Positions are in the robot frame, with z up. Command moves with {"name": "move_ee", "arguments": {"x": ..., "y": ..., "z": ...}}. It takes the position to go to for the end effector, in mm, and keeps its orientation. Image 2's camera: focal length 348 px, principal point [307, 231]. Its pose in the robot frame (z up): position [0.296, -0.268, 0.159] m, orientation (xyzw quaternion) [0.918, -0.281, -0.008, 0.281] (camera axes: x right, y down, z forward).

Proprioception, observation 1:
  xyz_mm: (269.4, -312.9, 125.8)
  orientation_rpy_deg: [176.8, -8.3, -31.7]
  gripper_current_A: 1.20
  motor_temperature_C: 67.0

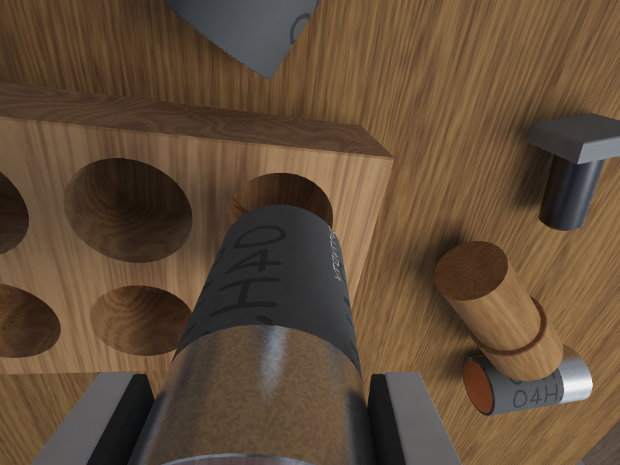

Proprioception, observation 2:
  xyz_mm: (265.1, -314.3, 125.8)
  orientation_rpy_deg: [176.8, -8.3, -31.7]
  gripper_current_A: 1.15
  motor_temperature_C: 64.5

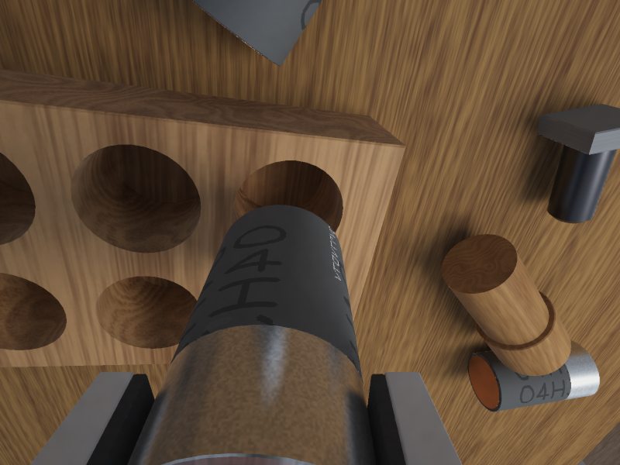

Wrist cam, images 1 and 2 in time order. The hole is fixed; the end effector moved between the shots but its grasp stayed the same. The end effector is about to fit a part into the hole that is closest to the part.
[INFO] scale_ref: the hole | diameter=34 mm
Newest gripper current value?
1.15 A
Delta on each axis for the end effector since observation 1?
(-4.3, -1.4, 0.0)
